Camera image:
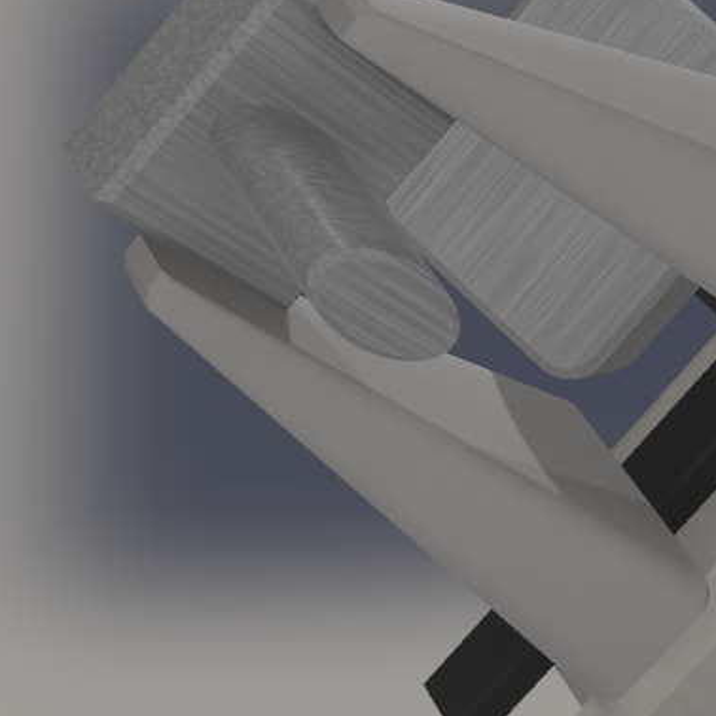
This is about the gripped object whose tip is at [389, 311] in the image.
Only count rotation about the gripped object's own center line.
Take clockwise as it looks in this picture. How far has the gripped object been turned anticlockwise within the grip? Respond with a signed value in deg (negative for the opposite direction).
-3.8
